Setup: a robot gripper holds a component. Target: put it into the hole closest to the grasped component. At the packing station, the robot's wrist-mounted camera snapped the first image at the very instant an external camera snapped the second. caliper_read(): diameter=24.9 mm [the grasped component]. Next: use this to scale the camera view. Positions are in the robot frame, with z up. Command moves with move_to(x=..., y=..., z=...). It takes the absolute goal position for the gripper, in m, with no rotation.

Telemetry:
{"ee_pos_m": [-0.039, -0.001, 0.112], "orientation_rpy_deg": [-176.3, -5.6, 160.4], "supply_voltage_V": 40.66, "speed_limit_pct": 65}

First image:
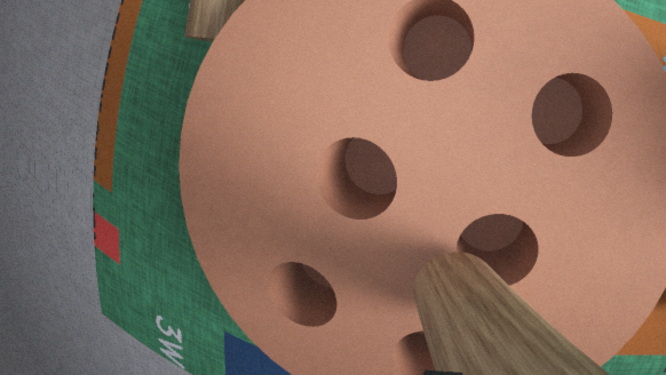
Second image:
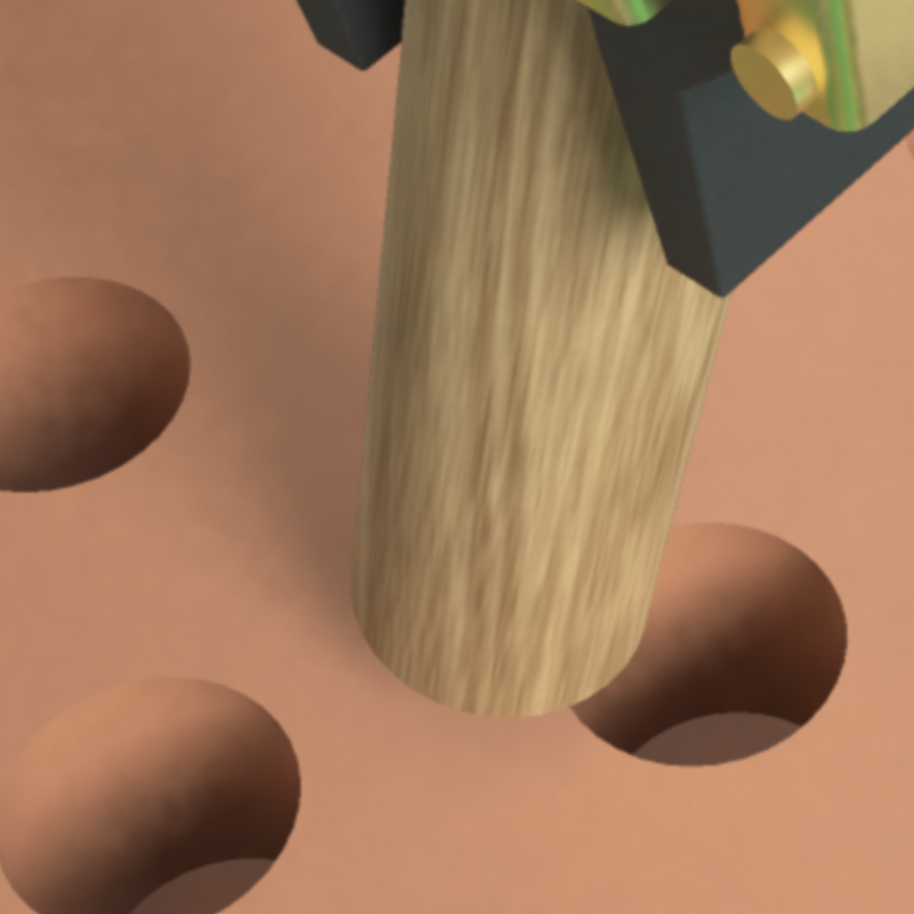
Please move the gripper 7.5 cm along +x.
move_to(x=0.036, y=-0.001, z=0.112)
